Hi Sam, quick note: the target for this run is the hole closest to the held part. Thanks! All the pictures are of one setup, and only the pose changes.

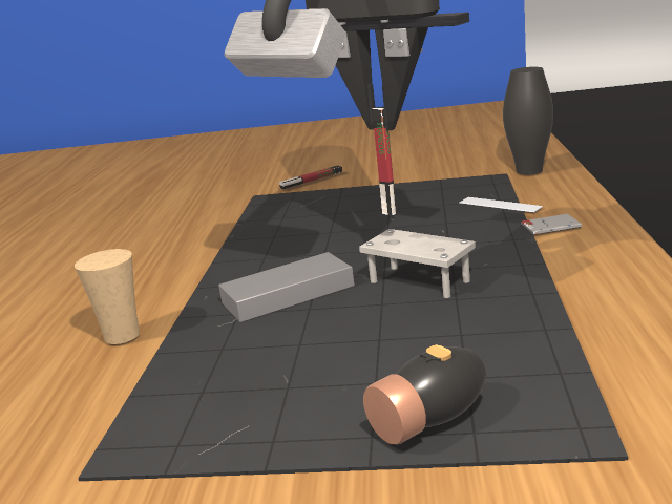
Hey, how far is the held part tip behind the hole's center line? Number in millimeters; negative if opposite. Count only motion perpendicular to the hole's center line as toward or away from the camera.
0.0
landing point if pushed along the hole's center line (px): [392, 242]

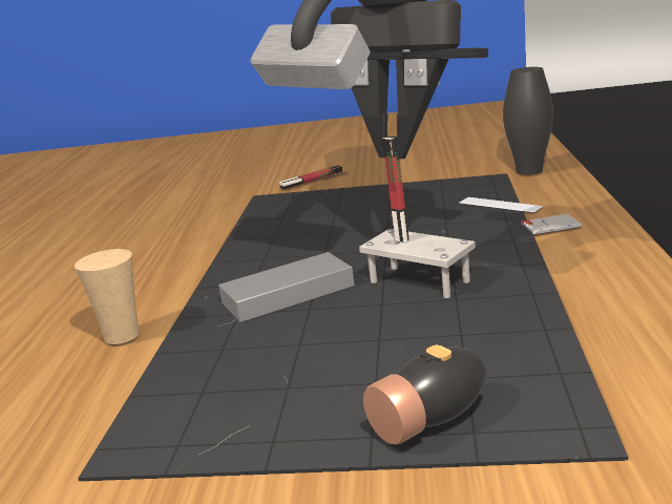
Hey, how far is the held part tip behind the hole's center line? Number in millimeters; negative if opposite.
1.9
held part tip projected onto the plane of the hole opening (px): [402, 240]
